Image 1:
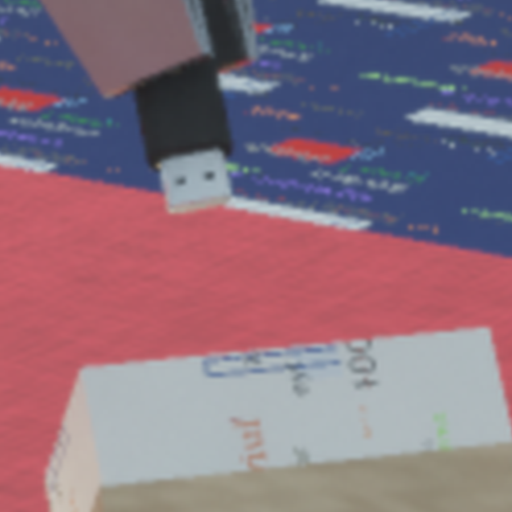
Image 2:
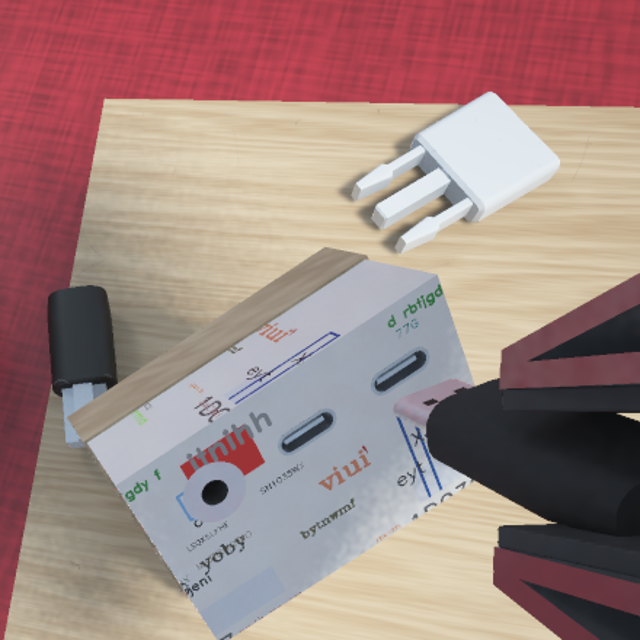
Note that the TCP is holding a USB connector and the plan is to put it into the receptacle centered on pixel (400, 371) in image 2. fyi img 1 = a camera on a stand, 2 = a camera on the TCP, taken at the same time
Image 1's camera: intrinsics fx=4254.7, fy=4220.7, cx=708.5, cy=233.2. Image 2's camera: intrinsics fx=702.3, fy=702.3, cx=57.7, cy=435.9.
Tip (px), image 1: (200, 205)
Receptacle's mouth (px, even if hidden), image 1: (146, 392)
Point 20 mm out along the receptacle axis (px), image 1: (119, 253)
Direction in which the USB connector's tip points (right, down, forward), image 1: [0.22, 0.89, -0.39]
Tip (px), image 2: (425, 397)
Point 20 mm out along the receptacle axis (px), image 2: (510, 417)
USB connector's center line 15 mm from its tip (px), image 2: (537, 447)
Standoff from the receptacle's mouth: 21.1 mm
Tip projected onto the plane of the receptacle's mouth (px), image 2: (321, 351)
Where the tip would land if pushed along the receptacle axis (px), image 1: (229, 353)
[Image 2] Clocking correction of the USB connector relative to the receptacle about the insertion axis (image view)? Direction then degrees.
CCW 15 deg
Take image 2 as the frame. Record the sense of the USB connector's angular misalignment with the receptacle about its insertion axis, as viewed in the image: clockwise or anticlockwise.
clockwise
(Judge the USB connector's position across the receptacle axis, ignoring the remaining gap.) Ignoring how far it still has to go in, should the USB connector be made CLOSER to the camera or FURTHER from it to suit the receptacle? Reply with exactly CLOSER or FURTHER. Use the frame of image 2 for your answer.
FURTHER
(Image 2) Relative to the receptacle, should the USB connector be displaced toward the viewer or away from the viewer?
Away from the viewer
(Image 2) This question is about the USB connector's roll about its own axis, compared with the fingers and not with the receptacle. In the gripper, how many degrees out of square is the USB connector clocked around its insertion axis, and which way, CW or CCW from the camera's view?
22° CCW
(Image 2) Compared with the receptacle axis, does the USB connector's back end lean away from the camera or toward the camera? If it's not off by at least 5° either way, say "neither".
neither
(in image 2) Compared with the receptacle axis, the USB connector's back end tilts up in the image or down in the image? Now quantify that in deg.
0°
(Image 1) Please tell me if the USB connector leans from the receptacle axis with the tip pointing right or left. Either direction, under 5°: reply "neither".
neither
